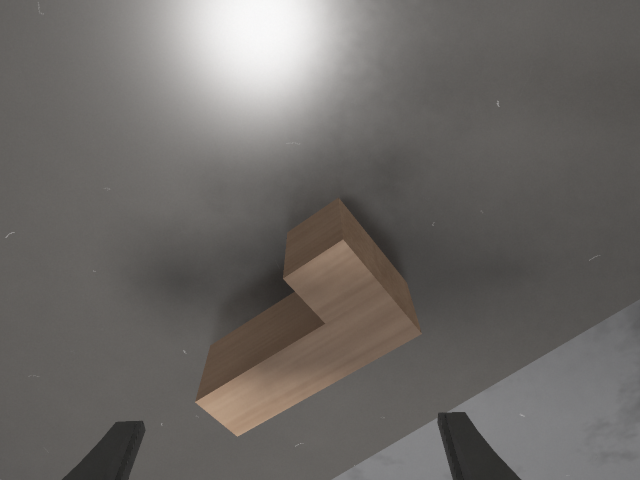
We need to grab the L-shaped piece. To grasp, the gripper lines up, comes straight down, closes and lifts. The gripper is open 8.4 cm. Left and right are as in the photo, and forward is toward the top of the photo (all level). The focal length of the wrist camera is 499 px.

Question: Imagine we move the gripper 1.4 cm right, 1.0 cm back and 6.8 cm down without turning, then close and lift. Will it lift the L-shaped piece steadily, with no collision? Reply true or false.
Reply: true

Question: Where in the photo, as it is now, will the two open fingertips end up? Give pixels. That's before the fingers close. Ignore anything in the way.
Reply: (231, 309) and (434, 303)

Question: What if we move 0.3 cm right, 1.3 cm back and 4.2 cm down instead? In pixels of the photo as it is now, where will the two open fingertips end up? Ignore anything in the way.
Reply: (192, 357) and (417, 351)

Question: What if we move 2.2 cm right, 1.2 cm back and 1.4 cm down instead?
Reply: (231, 414) and (491, 407)

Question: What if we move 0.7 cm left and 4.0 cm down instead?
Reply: (158, 334) and (393, 327)

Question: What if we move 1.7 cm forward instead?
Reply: (134, 380) and (444, 371)

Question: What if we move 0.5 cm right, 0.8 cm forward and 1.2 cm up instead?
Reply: (145, 438) and (469, 429)

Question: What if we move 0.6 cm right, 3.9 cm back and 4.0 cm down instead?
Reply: (206, 412) and (419, 406)
